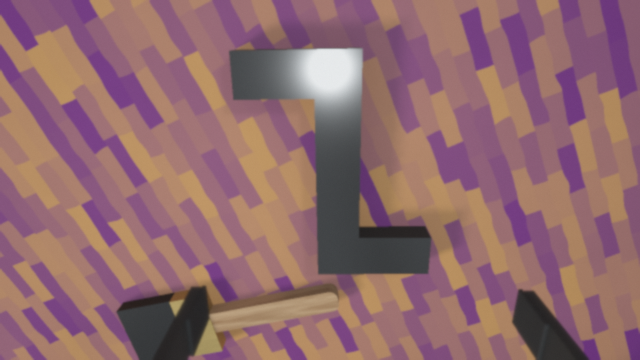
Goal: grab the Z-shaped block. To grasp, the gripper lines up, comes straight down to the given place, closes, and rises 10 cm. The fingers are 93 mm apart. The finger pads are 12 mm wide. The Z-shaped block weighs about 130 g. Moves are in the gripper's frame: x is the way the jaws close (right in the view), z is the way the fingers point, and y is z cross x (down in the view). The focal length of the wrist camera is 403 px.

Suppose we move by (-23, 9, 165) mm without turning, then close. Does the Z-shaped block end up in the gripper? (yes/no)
yes
